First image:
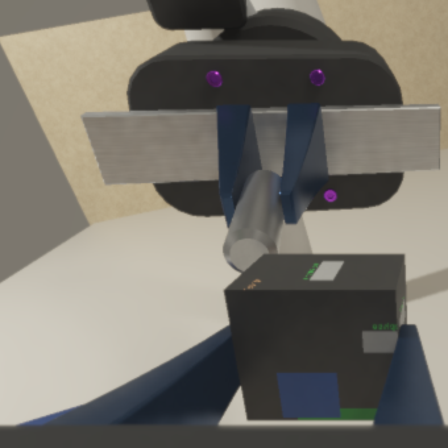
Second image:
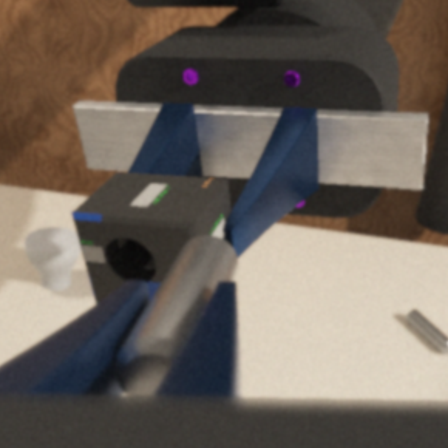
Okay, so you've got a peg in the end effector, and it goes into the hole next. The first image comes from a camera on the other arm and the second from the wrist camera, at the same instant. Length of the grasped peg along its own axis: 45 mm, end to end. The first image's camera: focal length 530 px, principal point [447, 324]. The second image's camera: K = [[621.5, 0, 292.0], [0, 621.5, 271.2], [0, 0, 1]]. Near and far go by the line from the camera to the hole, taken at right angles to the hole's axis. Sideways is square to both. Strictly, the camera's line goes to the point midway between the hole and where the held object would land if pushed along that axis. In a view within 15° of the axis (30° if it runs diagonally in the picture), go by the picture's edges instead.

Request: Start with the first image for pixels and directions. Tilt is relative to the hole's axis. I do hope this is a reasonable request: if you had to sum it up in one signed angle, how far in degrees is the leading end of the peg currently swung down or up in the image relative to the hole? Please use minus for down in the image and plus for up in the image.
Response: -10°
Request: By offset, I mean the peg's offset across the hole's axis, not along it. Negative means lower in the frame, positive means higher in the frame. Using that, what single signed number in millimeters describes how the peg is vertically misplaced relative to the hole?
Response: +7.9 mm
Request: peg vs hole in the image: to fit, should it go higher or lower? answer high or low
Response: low
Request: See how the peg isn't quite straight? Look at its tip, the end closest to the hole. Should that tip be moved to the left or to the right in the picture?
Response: Left
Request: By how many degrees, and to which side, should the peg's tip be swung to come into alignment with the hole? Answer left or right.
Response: 11 degrees, left
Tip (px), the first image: [249, 255]
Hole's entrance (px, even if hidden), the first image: [348, 300]
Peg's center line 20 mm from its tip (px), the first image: [258, 221]
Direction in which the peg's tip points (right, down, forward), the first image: [0.19, 0.56, -0.81]
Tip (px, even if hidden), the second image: [210, 260]
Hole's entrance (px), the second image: [130, 261]
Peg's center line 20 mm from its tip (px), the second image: [190, 302]
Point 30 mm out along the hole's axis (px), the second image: [60, 344]
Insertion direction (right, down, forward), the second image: [0.24, -0.54, 0.81]
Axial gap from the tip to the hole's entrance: 0.0080 m
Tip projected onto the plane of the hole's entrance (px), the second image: [223, 240]
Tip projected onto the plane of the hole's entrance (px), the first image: [237, 266]
